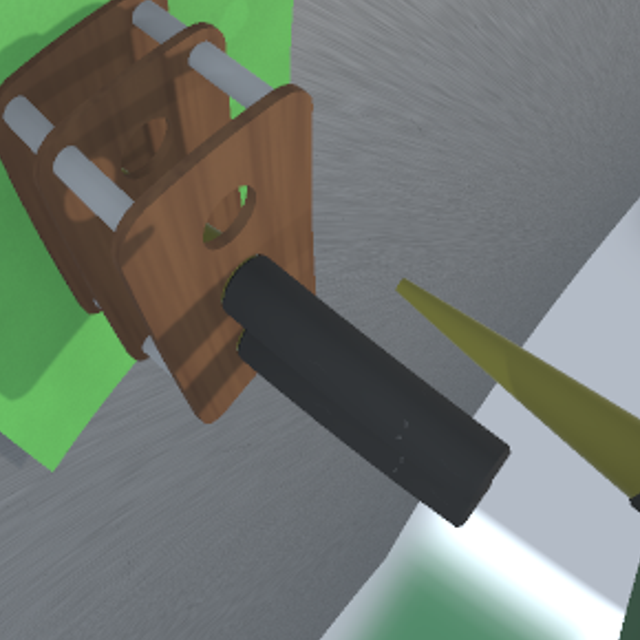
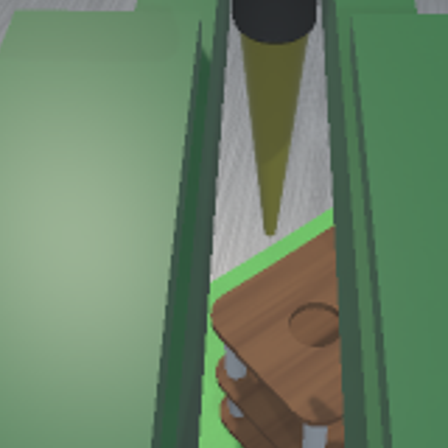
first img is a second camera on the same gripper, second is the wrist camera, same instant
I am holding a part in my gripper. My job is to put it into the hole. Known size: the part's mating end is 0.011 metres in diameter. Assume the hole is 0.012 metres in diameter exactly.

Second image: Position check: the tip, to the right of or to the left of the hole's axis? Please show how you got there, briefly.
Tip at x=270, y=232, hole at x=316, y=324
Gap along the axis ≈ 34.9 mm
Pushed straight in, it lands at x=269, y=331
Its miss has a component of 46.5 px to the left
Scale that way ≈ 4.67 px/mm
Offset = 46.5 / 4.67 = 10.0 mm
=> Left
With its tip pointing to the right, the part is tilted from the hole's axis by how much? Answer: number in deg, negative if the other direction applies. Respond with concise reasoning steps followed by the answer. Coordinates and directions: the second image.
Tip at x=270, y=232
30 mm back along its center line: x=272, y=107
If it were straight, that would be at x=270, y=115
The difference has a component of 1.6 px to the right
At about 6.15 px/mm, that's 1.6 / 6.15 = 0.3 mm
Its rear end leans asin(0.3 / 30) = 1° that way, so its tip points to the left
=> -1
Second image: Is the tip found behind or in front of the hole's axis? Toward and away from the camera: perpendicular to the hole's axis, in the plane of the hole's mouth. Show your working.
The second image: tip at x=270, y=232, hole at x=316, y=324
The first image: tip at x=400, y=284, hole at x=229, y=218
Let g be the gap along the axis, d the offset away from the second image's camera, and s the offset to the right in the second image
s ≈ -9.9 mm
In the second image it looks 16.6 mm out along the axis: 0.54 g + 0.84 d + 0.04 s = 16.6
In the first image it looks 26.1 mm out along the axis: 0.85 g + 0.47 d + 0.24 s = 26.1
Solving: g = 34.6 mm, d = -2.0 mm
=> In front
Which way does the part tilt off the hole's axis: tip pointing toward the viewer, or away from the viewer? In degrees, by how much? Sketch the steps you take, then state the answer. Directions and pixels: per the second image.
Tip at x=270, y=232
30 mm back along its center line: x=272, y=107
If it were straight, that would be at x=270, y=115
The difference has a component of 8.7 px away from the viewer
At about 4.18 px/mm, that's 8.7 / 4.18 = 2.1 mm
Its rear end leans asin(2.1 / 30) = 4° that way, so its tip points toward the viewer
=> 4° toward
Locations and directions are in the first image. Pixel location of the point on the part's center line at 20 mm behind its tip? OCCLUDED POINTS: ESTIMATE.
x=507, y=363
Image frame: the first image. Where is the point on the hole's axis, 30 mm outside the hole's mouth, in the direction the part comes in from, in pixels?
x=353, y=318
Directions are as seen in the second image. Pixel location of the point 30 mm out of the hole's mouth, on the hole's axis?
x=322, y=240
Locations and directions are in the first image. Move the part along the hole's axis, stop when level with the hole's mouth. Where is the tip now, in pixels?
x=246, y=164
